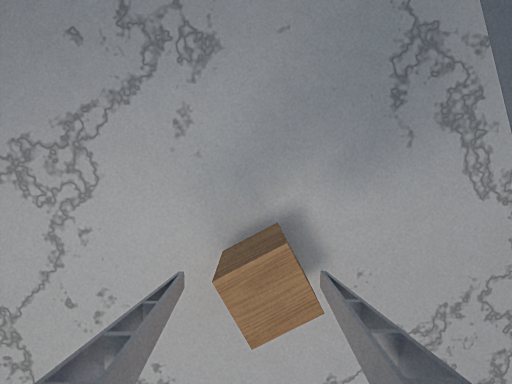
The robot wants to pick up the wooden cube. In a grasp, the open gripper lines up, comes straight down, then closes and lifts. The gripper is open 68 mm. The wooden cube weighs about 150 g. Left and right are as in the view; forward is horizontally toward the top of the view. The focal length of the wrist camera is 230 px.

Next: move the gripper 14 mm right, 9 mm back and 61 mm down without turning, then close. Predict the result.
It slips out as the fingers close.

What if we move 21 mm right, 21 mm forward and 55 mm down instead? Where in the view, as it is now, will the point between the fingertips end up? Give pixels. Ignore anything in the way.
[280, 214]

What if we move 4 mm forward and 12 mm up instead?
[252, 282]

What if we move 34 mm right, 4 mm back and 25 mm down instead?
[307, 265]
